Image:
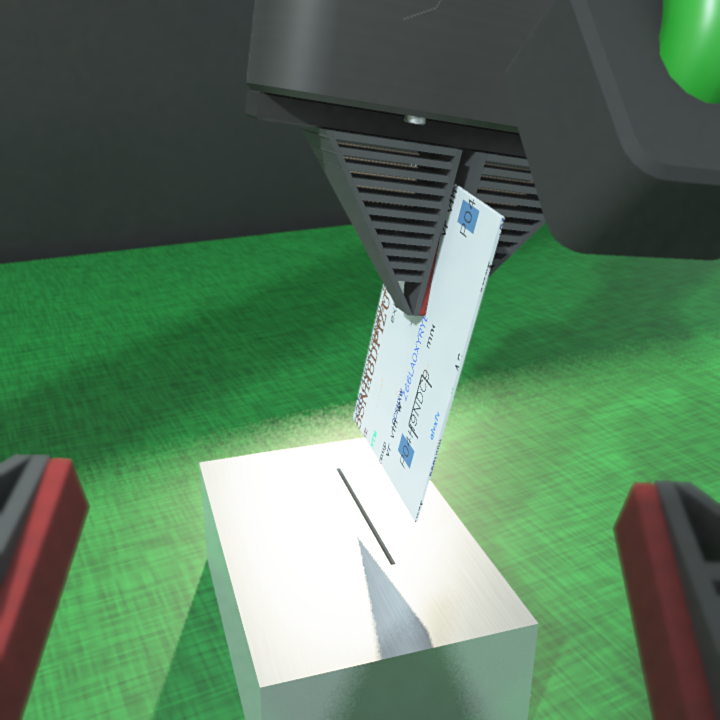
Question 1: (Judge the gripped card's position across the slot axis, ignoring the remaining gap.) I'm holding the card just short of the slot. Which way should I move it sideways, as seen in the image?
Left.

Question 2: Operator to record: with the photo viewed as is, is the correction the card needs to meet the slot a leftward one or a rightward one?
Leftward

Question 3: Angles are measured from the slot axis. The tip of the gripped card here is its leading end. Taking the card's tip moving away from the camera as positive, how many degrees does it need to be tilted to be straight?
-2.3°

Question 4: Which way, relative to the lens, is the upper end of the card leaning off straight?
Toward the lens

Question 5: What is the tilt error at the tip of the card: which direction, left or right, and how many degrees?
Left, 11.2°

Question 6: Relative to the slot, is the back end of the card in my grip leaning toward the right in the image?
Yes

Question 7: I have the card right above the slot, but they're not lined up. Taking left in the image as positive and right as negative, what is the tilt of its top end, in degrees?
-11.2°

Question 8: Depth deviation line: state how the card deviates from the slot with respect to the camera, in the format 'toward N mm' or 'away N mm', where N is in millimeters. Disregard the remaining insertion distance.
away 0.9 mm

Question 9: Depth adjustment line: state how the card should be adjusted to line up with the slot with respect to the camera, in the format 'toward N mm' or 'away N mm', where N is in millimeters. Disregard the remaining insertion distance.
toward 0.9 mm
